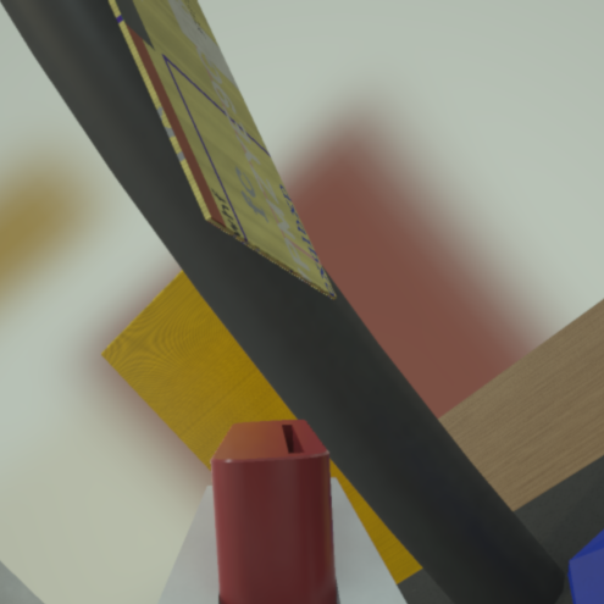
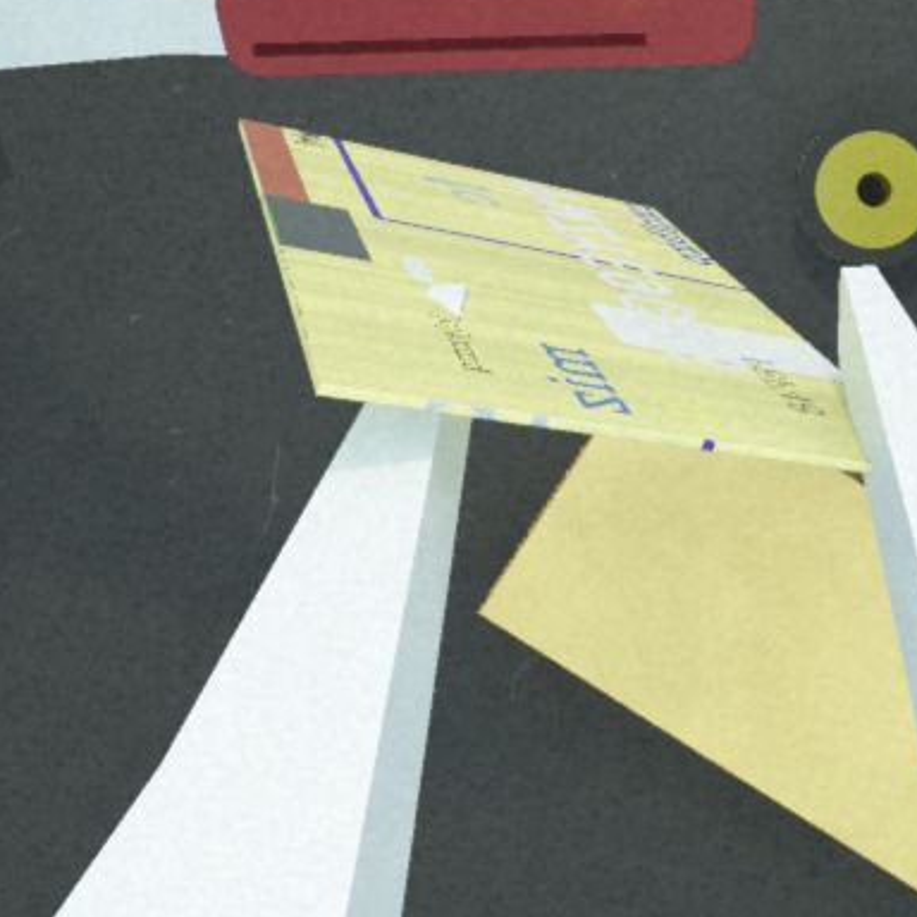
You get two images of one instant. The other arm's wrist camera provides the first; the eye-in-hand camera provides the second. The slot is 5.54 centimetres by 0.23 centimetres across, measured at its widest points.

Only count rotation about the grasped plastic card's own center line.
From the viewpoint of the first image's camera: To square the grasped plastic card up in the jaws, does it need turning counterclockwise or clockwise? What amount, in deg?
19 degrees clockwise
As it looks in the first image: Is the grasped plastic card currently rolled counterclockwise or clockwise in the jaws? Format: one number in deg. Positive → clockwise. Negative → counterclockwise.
-19
